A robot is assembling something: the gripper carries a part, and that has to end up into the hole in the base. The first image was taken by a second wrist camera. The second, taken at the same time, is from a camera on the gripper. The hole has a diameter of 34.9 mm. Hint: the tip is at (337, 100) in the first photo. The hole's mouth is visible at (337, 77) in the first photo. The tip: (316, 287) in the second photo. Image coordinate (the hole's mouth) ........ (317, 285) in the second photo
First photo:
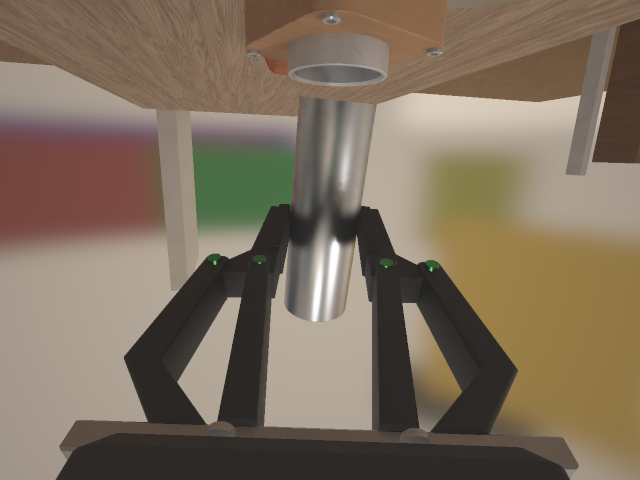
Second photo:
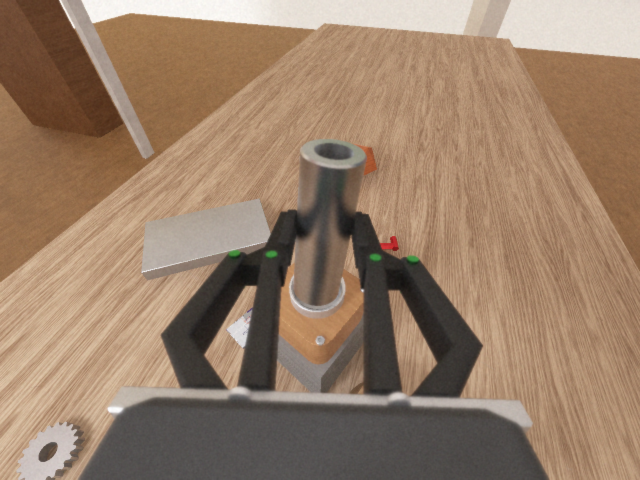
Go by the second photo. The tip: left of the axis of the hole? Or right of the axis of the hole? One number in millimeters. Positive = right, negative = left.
-0.7
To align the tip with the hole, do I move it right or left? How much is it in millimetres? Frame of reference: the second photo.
0.7 mm right
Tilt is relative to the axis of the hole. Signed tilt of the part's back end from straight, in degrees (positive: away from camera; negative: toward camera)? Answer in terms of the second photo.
+8°
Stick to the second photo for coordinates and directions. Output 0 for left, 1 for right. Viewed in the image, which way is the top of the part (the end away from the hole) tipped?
1
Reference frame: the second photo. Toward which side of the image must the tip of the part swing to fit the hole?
Right
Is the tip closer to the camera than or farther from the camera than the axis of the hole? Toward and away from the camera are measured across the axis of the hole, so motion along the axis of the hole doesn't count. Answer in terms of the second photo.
closer
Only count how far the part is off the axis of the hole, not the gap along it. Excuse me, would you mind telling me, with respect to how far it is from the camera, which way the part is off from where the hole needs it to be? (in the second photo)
Too near the camera
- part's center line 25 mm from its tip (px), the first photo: (330, 164)
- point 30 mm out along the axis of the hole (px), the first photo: (334, 153)
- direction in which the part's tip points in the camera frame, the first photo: [0.10, -0.92, -0.38]
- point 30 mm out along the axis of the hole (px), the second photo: (317, 259)
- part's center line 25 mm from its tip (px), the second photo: (319, 260)
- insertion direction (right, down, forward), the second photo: [-0.01, 0.67, 0.75]
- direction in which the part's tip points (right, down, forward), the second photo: [-0.09, 0.76, 0.64]
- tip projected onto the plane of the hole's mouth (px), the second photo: (316, 294)
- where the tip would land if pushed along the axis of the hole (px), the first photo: (338, 73)
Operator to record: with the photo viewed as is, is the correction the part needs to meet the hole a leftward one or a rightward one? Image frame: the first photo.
Leftward
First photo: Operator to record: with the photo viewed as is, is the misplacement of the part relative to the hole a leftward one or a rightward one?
Rightward
